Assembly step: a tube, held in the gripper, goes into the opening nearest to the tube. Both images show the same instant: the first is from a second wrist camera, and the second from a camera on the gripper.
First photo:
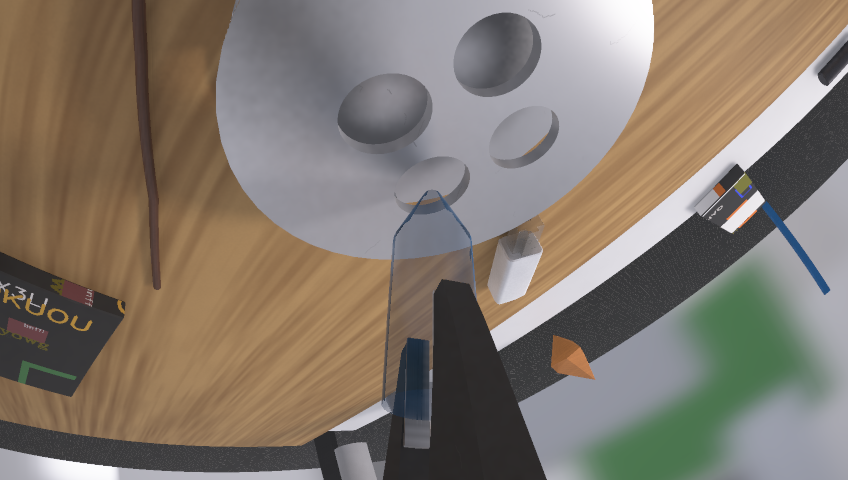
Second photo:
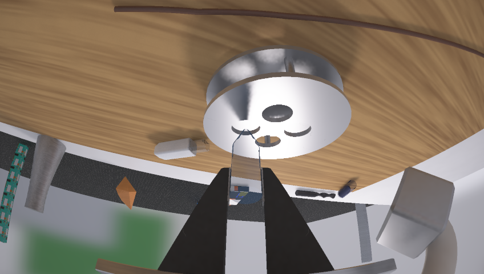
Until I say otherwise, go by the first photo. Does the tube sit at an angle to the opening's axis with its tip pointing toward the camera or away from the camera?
away

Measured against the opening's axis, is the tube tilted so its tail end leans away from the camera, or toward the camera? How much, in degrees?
toward, 10.4 deg

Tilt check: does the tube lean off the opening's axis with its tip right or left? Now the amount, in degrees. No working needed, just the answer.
right, 15.7 deg
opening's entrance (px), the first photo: [432, 187]
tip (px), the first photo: [432, 196]
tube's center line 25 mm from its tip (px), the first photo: [432, 285]
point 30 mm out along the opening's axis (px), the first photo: [481, 294]
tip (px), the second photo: [245, 131]
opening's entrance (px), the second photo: [245, 128]
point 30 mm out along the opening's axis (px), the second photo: [246, 171]
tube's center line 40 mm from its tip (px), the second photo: [245, 181]
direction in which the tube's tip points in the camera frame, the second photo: [0.00, -0.67, 0.75]
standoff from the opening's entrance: 3 mm
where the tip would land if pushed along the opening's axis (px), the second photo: [245, 127]
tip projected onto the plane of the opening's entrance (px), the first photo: [428, 187]

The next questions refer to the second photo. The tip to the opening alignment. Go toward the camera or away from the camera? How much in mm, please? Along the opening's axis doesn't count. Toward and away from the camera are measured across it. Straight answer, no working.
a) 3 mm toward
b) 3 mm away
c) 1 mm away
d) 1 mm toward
c
